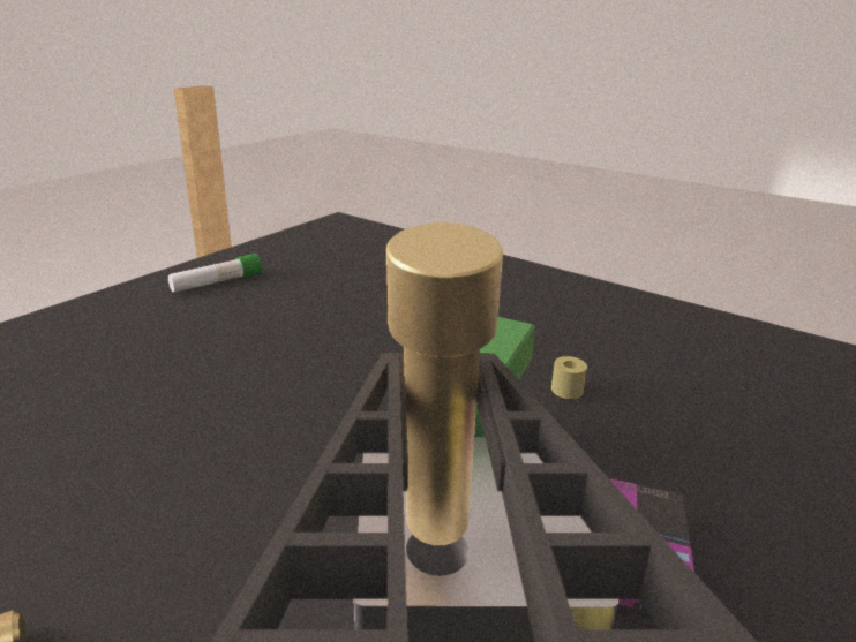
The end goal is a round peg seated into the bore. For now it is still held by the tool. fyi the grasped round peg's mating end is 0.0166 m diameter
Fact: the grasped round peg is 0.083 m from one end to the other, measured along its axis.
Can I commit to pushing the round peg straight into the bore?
Not yet. Tilt the round peg's upper end 7 deg farther from the camera, pivoting on its tip. Move the round peg 2 mm closer to the camera. Then guide it straight in.
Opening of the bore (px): (437, 549)
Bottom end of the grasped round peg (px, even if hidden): (437, 523)
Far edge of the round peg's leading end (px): (438, 504)
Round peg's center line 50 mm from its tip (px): (441, 377)
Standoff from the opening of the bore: 7 mm
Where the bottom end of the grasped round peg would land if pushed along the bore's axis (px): (436, 543)
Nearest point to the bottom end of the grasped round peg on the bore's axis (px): (438, 529)
